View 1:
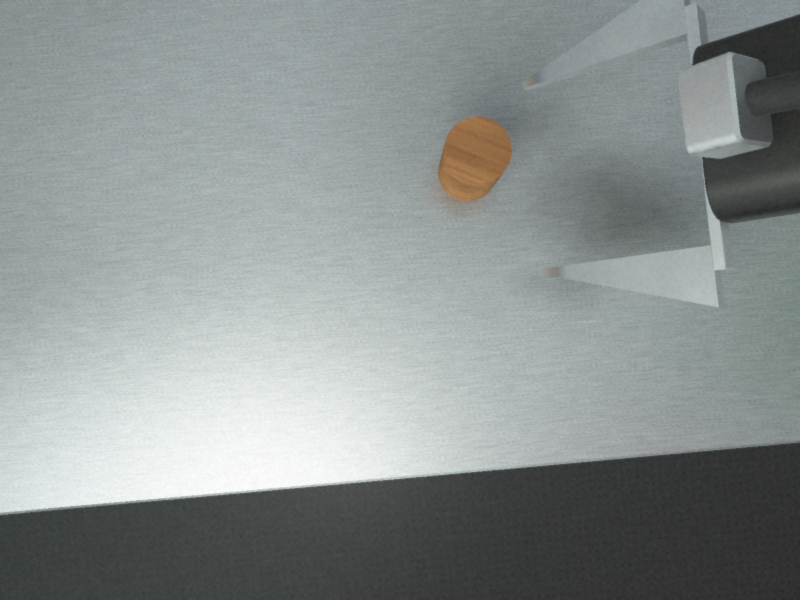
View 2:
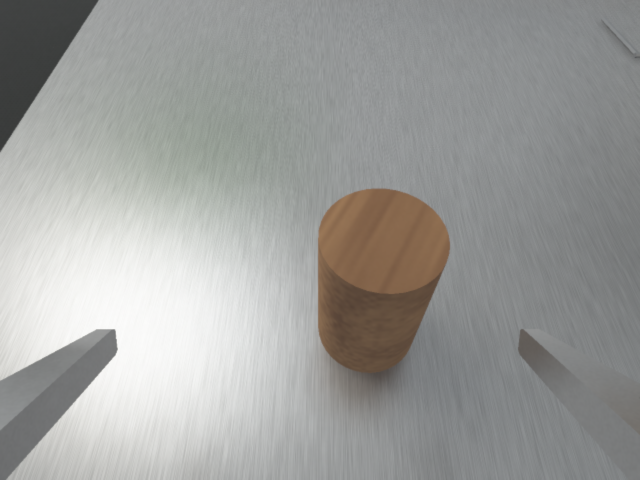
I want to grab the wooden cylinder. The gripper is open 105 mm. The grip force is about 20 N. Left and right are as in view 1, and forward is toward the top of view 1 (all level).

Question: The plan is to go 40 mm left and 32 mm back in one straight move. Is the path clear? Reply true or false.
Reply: false
